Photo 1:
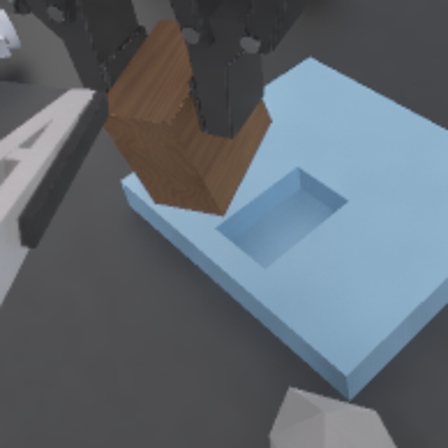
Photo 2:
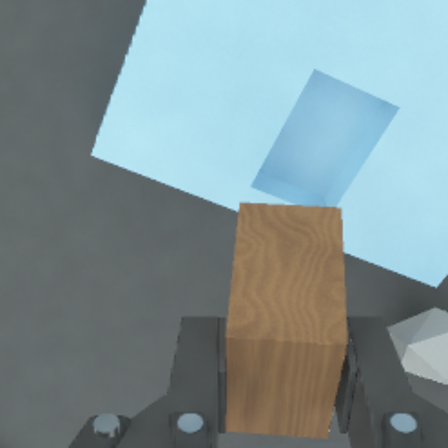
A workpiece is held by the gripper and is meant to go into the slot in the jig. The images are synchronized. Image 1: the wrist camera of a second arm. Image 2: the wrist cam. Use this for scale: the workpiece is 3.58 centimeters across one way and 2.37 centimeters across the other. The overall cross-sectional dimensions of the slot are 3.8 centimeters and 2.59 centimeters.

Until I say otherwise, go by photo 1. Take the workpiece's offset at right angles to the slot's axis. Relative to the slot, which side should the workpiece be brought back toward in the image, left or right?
Right

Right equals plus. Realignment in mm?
17 mm

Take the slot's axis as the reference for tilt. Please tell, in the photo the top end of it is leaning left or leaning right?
left

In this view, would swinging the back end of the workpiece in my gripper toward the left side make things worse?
Yes

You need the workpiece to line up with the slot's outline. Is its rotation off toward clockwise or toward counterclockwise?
It's off toward counterclockwise.

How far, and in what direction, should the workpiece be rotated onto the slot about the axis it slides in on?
24 degrees clockwise

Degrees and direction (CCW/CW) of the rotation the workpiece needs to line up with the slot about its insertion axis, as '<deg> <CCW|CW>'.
24 CW

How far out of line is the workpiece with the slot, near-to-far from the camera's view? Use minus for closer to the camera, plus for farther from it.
-4 mm

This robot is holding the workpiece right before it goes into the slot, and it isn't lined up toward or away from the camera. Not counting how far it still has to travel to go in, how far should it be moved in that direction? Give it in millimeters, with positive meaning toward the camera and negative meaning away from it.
-4 mm

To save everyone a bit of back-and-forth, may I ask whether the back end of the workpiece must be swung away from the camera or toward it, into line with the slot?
Away

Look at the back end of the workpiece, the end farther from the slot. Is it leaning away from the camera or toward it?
Toward it

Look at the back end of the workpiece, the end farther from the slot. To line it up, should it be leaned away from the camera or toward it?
Away
